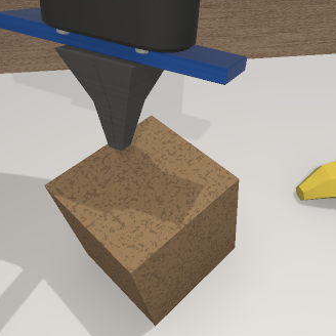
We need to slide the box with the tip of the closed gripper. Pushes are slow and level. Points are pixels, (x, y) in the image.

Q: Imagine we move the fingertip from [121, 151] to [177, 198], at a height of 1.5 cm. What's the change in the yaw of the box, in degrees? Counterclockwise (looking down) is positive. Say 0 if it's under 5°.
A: -25
